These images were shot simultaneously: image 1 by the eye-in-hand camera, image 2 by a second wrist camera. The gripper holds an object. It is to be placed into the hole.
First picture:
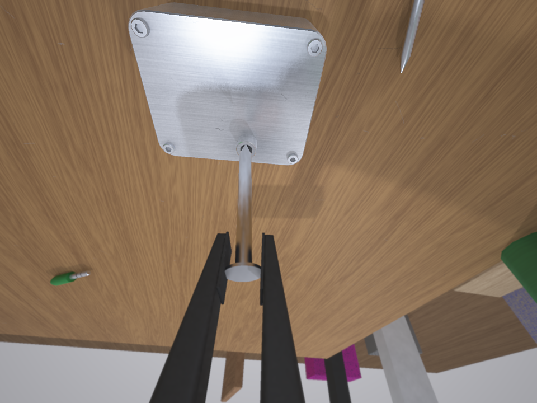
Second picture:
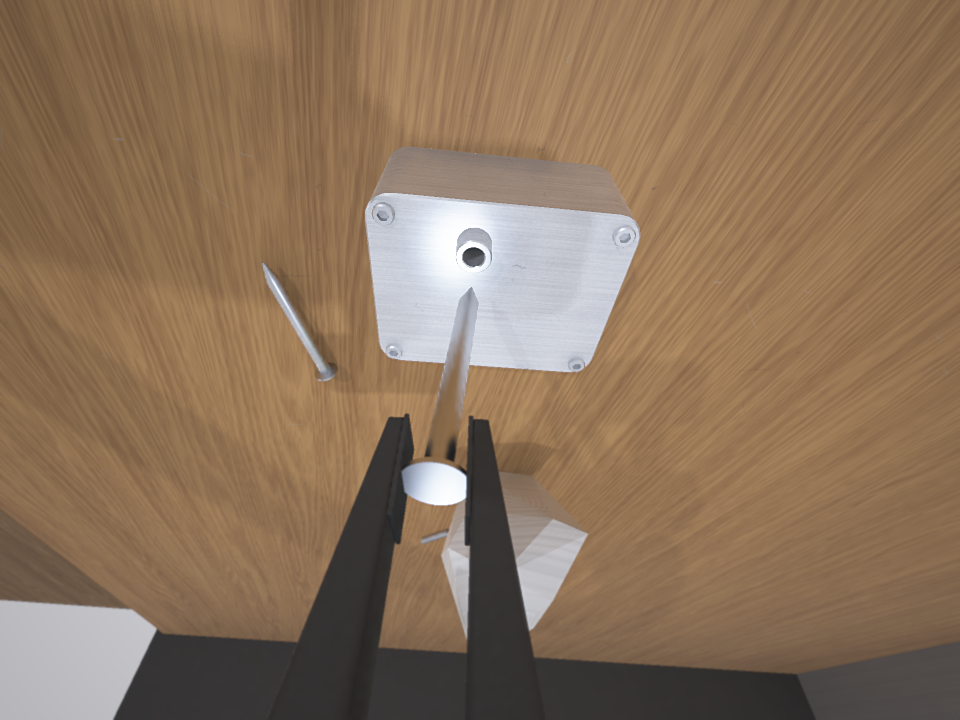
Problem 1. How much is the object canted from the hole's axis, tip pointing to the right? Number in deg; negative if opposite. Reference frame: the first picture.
-5
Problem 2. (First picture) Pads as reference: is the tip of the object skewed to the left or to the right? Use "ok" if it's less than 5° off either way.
ok
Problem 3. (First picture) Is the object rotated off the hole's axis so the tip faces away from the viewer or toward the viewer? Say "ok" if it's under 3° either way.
Toward
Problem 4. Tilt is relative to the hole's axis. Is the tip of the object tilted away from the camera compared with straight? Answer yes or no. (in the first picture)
no
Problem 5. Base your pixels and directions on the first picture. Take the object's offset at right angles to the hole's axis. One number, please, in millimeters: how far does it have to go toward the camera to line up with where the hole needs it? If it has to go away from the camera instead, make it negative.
-6.3 mm
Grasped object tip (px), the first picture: [245, 144]
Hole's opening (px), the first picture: [246, 150]
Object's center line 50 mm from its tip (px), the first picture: [244, 237]
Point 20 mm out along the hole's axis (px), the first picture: [242, 175]
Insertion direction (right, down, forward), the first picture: [0.01, -0.70, 0.72]
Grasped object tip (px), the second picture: [471, 288]
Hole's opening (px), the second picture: [473, 257]
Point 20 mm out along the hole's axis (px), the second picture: [471, 302]
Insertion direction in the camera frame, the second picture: [0.01, -0.71, 0.71]
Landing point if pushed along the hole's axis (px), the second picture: [471, 277]
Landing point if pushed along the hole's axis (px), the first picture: [246, 139]
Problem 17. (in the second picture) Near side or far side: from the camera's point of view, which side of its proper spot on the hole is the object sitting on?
Far side
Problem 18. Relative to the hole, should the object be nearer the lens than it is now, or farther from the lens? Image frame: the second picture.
Nearer
